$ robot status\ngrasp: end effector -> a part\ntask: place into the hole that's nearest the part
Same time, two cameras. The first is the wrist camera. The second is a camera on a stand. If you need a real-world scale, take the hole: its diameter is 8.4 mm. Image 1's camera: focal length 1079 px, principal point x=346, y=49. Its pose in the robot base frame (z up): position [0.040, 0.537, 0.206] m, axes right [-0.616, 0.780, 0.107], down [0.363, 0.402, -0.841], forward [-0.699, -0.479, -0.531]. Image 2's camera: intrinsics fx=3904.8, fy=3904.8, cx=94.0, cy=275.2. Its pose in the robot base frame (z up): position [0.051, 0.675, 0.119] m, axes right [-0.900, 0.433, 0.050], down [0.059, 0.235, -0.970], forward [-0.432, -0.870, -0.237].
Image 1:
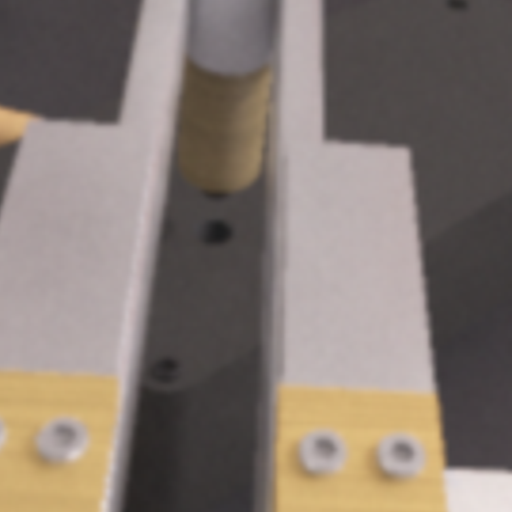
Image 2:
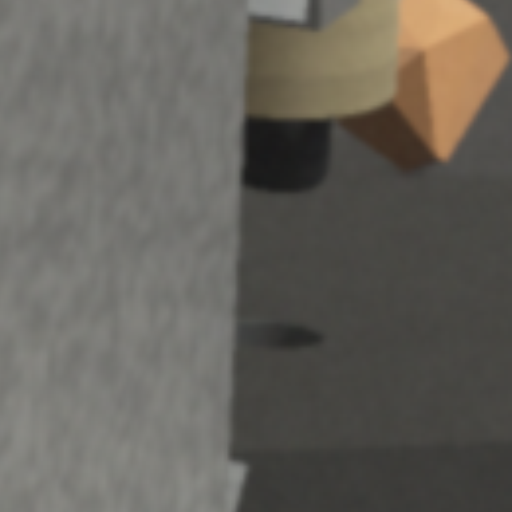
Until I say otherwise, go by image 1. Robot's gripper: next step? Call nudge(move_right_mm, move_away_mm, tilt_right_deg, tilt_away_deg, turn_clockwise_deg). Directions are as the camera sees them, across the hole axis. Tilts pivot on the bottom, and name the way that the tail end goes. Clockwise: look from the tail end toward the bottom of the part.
nudge(0.0, -0.1, -1, 6, 0)
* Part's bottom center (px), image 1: x=217, y=187
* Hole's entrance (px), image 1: x=214, y=231
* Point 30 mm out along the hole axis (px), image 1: x=220, y=120
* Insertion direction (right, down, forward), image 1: [-0.11, 0.84, 0.53]
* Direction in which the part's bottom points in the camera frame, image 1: [-0.14, 0.77, 0.62]
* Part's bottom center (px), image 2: x=279, y=179
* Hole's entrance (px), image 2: x=269, y=333
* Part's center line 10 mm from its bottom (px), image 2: x=284, y=54
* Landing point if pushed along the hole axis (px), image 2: x=269, y=333
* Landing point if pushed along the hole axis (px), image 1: x=214, y=231
